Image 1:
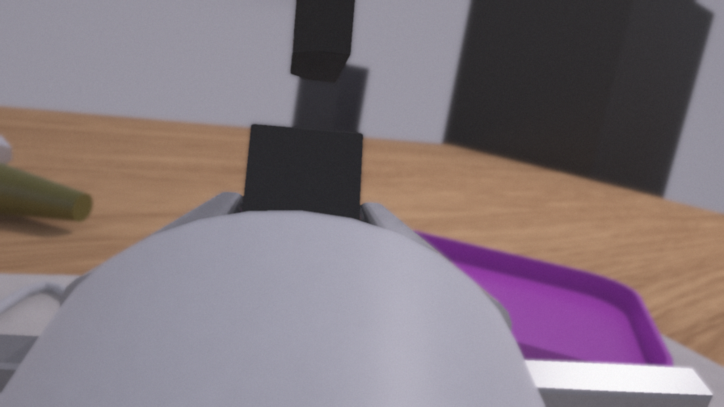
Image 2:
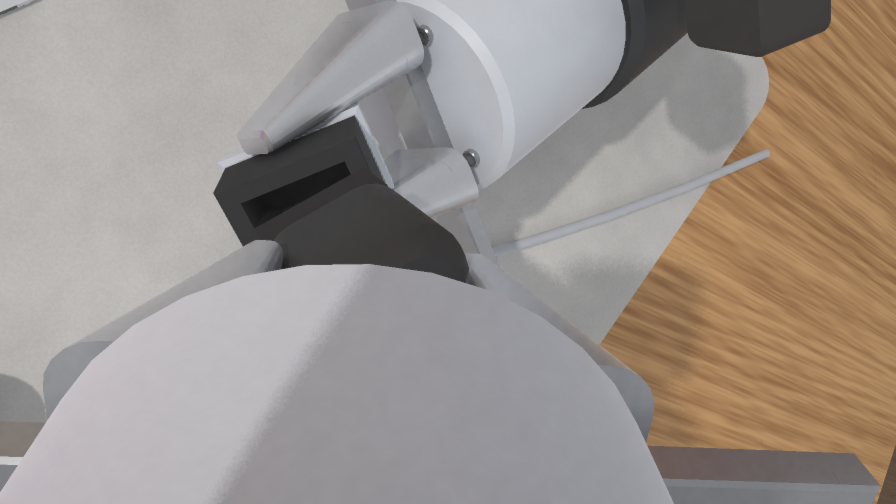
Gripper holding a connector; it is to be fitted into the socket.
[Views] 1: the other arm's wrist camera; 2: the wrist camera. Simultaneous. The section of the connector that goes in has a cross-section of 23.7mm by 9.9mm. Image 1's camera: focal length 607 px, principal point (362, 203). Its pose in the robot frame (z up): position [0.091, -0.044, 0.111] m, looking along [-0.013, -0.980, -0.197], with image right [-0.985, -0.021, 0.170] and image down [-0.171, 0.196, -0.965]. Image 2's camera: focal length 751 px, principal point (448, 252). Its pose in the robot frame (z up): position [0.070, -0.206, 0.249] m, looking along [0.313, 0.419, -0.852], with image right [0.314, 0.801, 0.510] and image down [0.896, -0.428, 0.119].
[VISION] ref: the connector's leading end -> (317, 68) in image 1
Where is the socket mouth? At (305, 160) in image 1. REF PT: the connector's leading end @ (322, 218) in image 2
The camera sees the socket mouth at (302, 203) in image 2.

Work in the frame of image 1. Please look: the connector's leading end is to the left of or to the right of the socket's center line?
right

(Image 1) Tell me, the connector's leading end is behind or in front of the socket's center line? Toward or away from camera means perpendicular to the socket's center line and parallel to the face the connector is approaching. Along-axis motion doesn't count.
in front

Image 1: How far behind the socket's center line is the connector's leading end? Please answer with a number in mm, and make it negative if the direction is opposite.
-6

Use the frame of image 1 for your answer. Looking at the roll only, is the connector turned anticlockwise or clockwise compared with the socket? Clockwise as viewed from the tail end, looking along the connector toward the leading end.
anticlockwise

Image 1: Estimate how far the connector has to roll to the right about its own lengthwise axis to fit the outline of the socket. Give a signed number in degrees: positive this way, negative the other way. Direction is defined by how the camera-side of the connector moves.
-3

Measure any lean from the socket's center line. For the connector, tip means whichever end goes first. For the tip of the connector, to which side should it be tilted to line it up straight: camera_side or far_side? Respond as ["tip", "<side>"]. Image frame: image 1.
["tip", "camera_side"]

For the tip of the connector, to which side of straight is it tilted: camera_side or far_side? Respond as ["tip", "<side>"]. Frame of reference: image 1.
["tip", "far_side"]

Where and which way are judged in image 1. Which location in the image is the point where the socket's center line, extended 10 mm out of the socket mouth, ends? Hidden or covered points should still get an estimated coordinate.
(308, 112)

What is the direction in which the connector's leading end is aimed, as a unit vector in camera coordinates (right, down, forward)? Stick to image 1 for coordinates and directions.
[-0.08, 1.00, -0.02]

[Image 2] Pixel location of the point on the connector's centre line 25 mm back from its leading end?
(353, 256)

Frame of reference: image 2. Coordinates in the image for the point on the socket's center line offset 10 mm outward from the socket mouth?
(300, 220)

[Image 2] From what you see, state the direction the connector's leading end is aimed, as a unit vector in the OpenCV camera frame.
[-0.35, -0.29, 0.89]

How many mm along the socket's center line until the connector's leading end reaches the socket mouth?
17 mm

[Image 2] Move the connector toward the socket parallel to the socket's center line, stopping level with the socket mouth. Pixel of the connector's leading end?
(324, 189)

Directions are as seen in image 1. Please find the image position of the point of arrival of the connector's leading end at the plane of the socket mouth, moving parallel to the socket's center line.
(311, 150)

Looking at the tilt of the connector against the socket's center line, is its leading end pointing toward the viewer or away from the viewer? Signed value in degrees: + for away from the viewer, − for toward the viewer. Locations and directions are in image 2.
9

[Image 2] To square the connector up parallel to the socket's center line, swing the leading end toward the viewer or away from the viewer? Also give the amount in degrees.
toward, 9°
